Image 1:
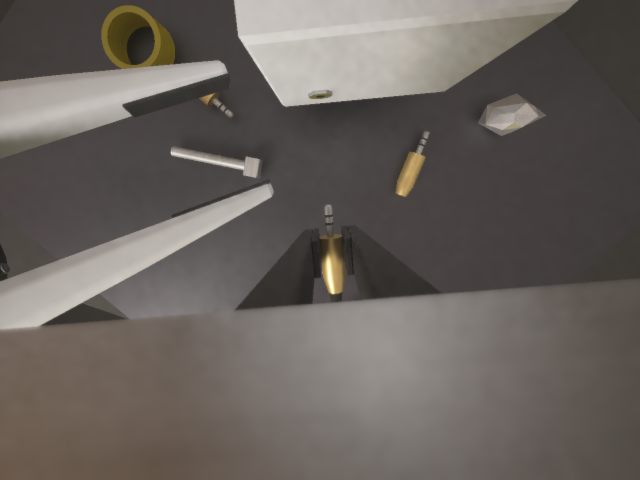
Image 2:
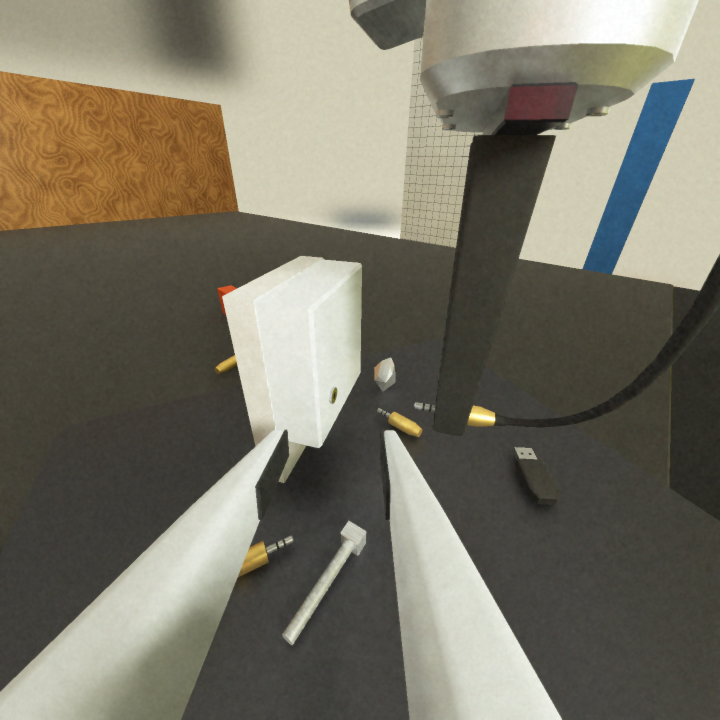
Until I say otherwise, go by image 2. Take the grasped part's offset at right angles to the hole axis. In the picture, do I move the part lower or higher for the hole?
Move it lower in the picture.
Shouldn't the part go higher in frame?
No
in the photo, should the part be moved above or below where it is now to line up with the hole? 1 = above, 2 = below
2
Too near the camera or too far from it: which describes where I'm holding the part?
Too near the camera.
